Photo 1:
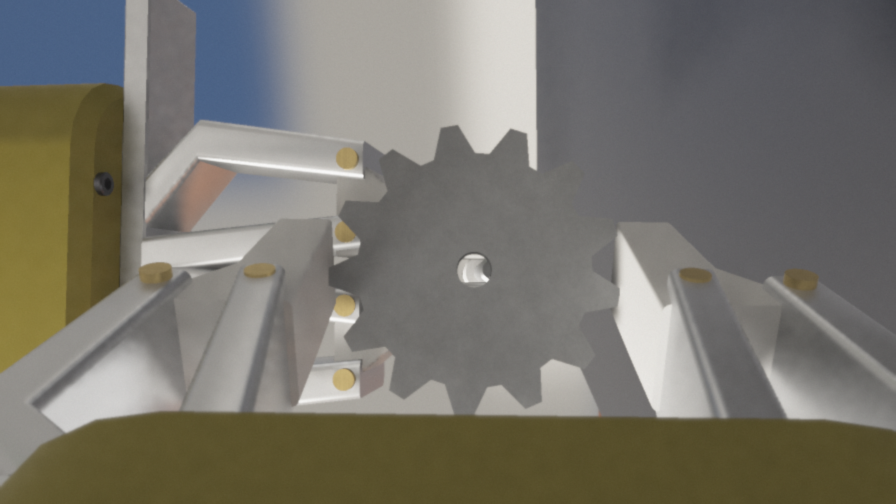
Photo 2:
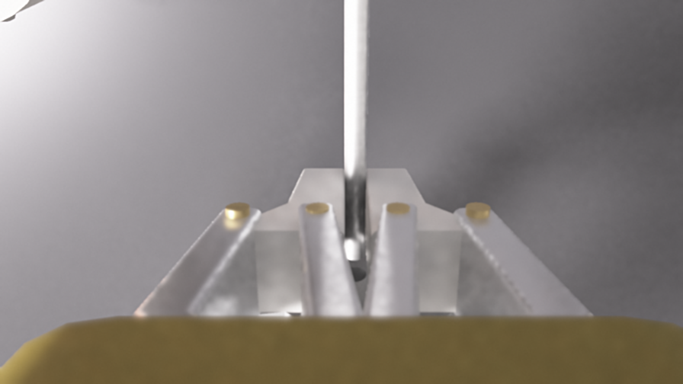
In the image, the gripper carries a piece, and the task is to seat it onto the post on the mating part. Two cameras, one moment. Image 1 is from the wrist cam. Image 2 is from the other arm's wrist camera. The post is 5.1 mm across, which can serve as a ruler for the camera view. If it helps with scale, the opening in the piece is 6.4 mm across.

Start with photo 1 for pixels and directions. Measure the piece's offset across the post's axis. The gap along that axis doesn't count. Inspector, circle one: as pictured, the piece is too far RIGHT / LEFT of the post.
Left
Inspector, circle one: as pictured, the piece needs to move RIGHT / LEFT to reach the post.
Right
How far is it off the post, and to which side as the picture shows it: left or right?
3.6 mm to the left
